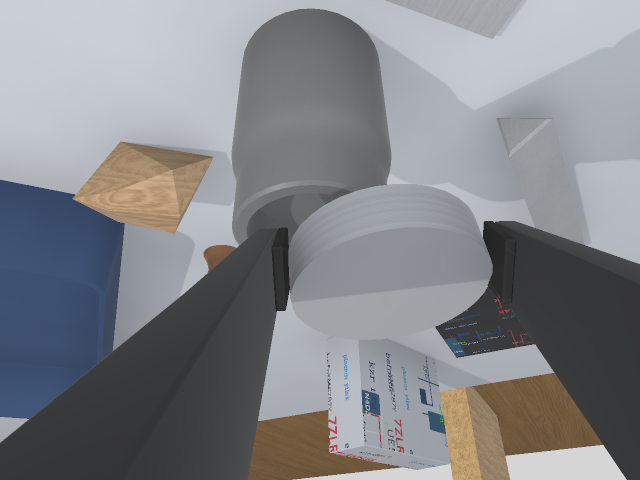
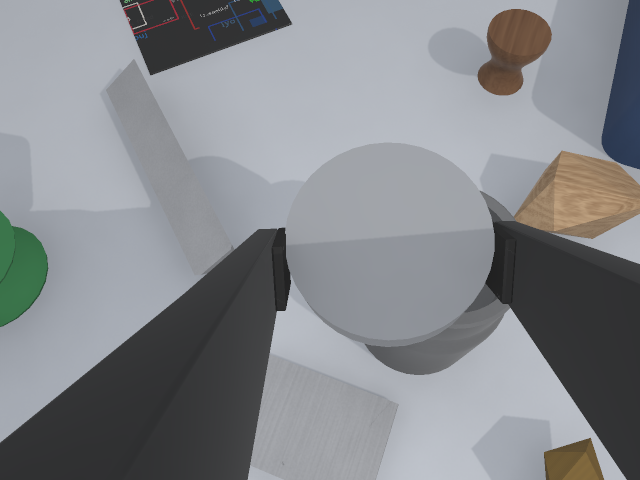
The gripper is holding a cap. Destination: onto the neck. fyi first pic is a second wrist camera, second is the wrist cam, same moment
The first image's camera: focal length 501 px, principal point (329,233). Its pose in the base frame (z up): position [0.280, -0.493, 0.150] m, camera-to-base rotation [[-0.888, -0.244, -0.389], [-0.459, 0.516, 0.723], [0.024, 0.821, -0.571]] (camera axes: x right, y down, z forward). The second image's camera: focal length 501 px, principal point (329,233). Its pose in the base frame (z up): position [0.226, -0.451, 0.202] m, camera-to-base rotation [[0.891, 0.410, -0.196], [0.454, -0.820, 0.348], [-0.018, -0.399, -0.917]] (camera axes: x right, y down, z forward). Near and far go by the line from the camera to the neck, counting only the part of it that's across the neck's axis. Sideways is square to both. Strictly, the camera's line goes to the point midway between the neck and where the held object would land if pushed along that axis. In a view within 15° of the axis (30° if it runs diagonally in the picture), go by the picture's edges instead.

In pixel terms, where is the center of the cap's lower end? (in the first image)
(382,250)
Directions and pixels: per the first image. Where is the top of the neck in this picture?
(312,234)
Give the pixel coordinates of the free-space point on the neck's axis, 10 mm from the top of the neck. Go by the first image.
(312,265)
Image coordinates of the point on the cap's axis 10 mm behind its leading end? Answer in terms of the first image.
(389,281)
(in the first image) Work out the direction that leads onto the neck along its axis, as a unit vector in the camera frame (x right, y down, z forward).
[-0.02, -0.82, 0.57]
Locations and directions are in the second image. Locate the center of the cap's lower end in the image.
(386,250)
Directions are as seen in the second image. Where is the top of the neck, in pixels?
(450,249)
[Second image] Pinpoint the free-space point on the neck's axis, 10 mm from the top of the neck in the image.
(458,235)
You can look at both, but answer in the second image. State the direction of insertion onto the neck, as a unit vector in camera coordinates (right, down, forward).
[0.02, 0.40, 0.92]
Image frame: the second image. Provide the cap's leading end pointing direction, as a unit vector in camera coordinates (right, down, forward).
[0.10, 0.33, 0.94]
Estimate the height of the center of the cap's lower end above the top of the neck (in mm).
7 mm
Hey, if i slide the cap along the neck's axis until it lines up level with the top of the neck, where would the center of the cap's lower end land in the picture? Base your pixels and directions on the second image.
(384,260)
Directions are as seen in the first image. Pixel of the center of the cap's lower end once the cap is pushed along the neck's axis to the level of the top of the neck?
(380,227)
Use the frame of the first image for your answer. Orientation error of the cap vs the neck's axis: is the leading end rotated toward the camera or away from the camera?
away
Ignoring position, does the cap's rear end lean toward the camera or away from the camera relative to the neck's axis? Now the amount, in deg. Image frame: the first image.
toward, 4°
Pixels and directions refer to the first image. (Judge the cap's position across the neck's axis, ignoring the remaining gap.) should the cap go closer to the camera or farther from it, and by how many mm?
farther from the camera, 2 mm
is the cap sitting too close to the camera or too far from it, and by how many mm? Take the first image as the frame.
too close to the camera, 2 mm
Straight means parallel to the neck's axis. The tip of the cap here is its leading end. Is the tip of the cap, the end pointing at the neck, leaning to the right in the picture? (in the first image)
No
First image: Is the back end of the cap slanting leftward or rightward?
It slants rightward.
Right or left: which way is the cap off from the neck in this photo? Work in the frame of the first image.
It's off to the right.
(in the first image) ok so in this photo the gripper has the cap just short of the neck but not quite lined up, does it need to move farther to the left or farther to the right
farther to the left
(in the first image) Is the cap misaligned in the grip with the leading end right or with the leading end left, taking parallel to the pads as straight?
left
